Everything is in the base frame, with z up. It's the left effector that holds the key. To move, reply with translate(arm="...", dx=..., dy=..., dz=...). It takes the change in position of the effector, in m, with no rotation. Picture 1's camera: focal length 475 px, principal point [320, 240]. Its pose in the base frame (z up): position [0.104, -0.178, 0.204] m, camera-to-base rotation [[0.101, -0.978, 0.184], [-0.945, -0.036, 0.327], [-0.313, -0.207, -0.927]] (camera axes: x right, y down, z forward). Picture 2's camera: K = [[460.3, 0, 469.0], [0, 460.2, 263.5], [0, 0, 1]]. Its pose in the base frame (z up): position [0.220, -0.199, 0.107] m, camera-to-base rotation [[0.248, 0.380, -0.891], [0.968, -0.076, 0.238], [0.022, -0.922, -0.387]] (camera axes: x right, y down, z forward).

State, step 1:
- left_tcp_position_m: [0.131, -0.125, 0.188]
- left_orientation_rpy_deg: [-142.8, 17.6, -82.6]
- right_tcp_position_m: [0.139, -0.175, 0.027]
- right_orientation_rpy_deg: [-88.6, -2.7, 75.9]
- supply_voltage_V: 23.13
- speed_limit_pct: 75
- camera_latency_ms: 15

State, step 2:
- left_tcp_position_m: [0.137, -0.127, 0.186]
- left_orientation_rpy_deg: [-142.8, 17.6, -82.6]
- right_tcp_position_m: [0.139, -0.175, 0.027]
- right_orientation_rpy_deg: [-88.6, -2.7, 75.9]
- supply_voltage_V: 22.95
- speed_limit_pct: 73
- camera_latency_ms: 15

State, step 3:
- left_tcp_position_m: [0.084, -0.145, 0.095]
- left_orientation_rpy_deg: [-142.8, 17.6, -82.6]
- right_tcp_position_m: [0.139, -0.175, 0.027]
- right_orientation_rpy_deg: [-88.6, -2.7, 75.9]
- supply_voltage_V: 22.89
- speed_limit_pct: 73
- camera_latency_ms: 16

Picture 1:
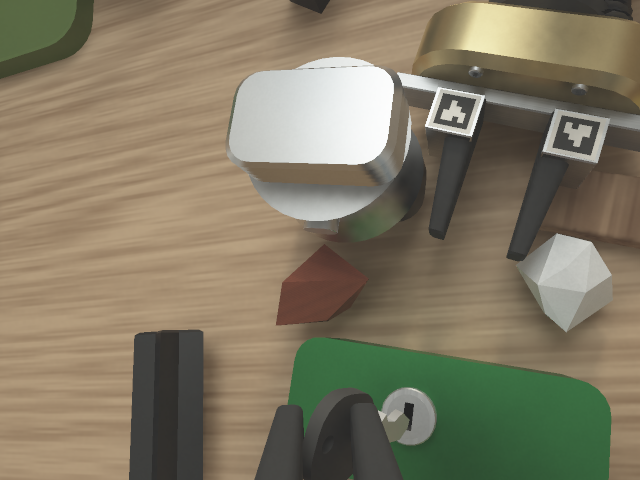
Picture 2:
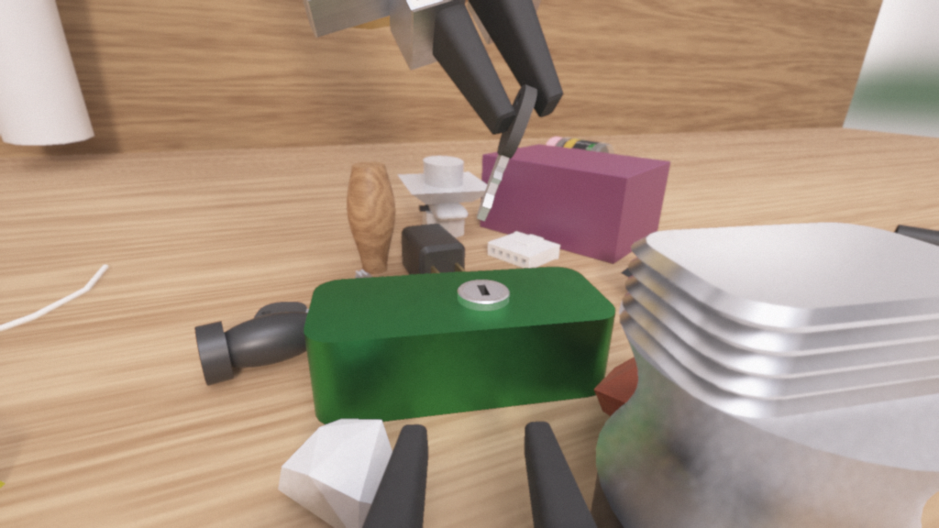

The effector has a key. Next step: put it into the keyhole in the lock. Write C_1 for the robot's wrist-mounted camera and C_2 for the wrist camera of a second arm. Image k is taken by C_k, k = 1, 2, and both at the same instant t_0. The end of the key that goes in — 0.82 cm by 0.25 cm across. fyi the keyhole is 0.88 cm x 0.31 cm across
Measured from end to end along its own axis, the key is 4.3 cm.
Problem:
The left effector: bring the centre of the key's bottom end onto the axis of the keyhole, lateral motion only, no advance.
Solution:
translate(arm="left", dx=-0.003, dy=0.003, dz=0.000)
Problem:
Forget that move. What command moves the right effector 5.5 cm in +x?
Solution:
translate(arm="right", dx=0.055, dy=0.000, dz=0.000)
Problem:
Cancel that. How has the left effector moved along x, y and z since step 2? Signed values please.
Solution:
[-0.053, -0.018, -0.091]
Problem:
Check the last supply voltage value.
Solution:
22.89 V
